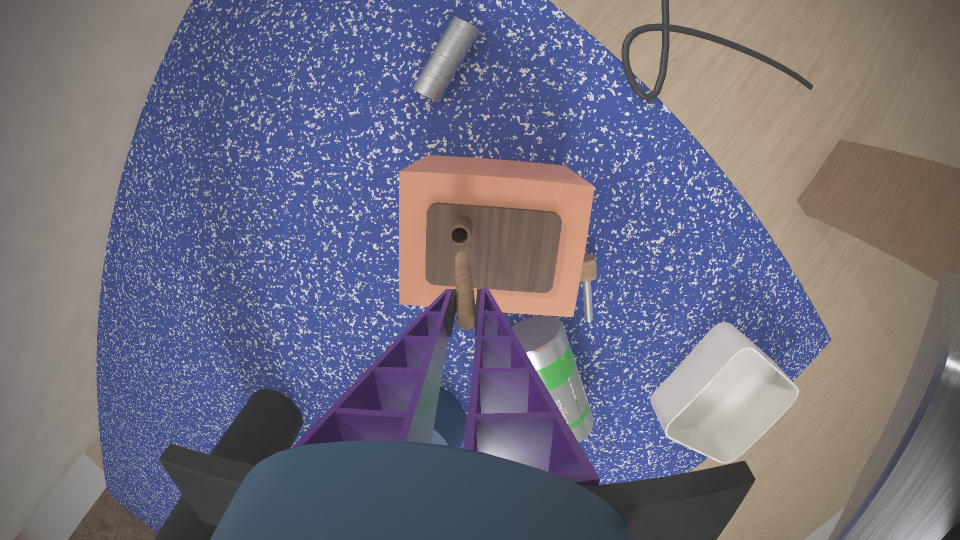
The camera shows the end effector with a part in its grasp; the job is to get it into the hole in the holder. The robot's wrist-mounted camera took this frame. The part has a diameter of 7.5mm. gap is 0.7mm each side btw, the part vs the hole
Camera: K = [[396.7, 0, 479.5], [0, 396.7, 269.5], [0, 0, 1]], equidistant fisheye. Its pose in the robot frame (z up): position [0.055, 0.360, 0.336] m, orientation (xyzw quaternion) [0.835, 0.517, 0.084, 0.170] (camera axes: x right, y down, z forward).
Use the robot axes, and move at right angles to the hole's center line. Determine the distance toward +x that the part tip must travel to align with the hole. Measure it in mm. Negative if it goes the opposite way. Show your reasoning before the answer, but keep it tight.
Move to the right ≈ -4.4 mm, along [0.66, 0.75, 0.00]
Move away from the viewer ≈ -3.8 mm, along [0.75, -0.66, 0.00]
x: -4.4 × 0.66 + -3.8 × 0.75 = -5.8 mm
=> -5.8
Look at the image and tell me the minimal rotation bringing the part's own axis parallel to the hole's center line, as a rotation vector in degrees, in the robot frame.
[4, -6, 0]
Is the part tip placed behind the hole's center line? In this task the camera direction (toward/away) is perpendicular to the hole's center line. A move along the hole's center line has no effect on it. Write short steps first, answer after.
Tip at (462, 257), hole at (459, 235)
Gap along the axis ≈ 21.8 mm
Pushed straight in, it lands at (465, 243)
Its miss has a component of 6.5 px away from the viewer
Scale that way ≈ 1.74 px/mm
Offset = 6.5 / 1.74 = 3.7 mm
=> Yes
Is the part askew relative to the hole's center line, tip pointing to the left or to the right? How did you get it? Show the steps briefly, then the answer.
Tip at (462, 257)
50 mm back along its center line: (465, 308)
If it were straight, that would be at (452, 301)
The difference has a component of 14.3 px to the right
At about 2.61 px/mm, that's 14.3 / 2.61 = 5.5 mm
Its tail end leans asin(5.5 / 50) = 6° that way, so its tip points to the left
=> Left
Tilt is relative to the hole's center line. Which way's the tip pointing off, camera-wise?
Toward the camera.
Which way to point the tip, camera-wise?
Away from the camera.
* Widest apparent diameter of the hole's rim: 16 px
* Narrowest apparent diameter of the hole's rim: 15 px
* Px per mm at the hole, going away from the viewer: 1.7
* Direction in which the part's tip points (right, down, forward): [-0.06, -0.42, 0.90]
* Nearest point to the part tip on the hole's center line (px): (455, 248)
